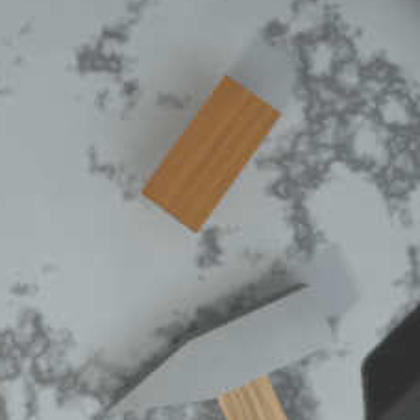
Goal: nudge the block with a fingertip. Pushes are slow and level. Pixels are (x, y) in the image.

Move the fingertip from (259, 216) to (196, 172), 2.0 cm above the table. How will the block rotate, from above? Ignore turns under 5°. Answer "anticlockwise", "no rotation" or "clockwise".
clockwise
